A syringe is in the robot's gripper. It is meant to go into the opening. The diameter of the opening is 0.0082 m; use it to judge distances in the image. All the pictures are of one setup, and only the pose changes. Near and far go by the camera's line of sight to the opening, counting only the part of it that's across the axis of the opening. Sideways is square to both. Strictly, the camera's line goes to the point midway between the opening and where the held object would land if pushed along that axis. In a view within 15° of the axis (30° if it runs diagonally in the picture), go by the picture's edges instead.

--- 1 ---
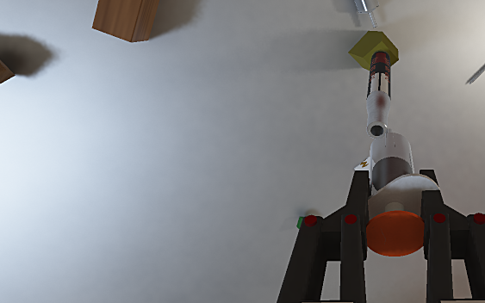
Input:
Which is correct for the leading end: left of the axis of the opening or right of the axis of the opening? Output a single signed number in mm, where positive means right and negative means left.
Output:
7.3
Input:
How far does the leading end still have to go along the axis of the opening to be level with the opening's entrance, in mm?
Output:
11.4 mm

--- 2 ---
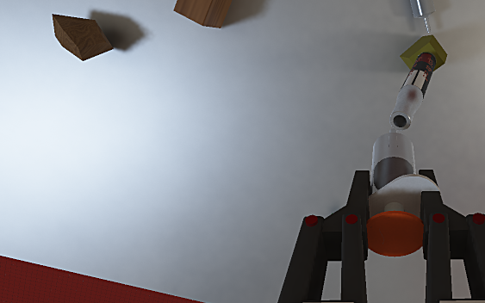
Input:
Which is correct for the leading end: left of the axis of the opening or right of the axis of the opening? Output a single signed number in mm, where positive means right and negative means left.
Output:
-1.2
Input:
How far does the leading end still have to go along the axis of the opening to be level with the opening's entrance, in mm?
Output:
8.5 mm

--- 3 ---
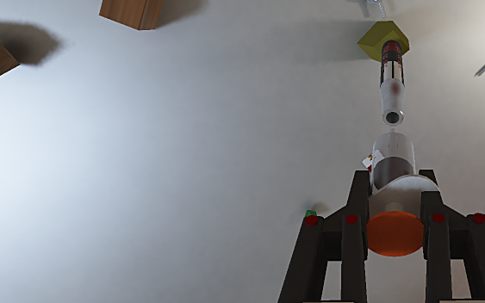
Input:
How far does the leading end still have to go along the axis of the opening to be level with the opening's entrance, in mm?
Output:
12.0 mm

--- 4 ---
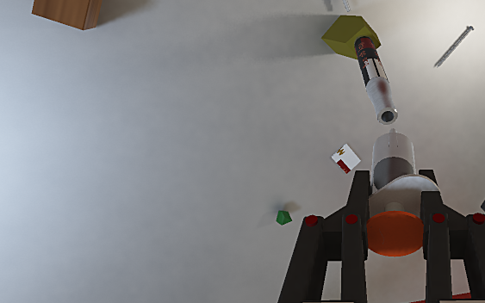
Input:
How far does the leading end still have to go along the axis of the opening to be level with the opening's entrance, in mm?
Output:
18.8 mm

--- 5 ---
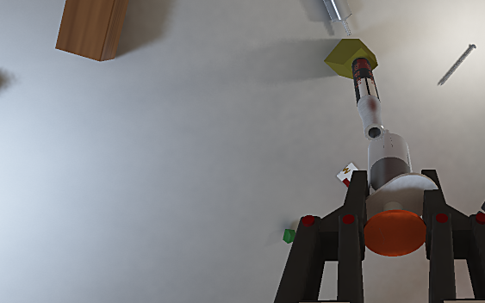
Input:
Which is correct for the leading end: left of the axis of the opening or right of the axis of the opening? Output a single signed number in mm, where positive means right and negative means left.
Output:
7.4
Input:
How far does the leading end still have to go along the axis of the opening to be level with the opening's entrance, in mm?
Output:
18.3 mm

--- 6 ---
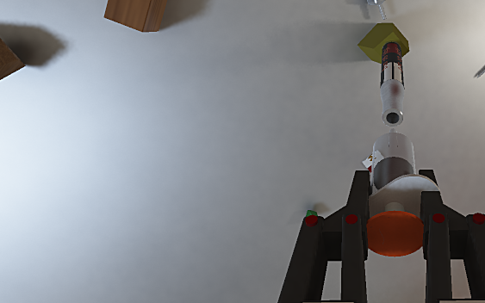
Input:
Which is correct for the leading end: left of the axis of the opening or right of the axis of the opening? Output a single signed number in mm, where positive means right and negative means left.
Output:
0.0
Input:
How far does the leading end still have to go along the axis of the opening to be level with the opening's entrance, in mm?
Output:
15.2 mm

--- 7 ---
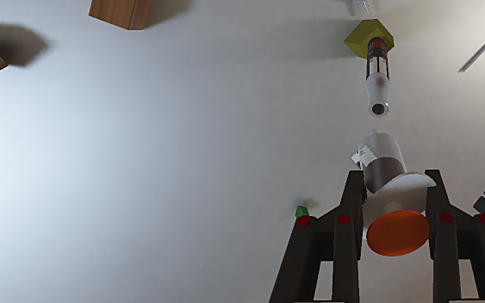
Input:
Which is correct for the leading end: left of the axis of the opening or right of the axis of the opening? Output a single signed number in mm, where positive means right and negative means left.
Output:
-2.7
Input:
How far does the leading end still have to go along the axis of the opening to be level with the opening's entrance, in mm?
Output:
25.4 mm

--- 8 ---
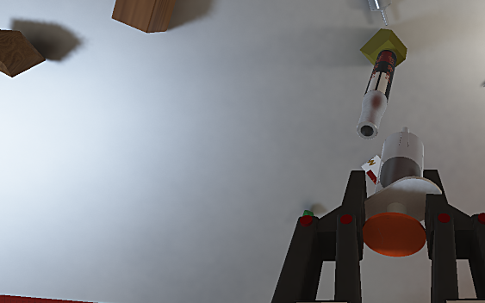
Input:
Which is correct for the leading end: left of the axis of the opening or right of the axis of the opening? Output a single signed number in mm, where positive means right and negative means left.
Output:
22.4
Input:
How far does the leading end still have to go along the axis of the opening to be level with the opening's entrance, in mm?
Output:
6.6 mm
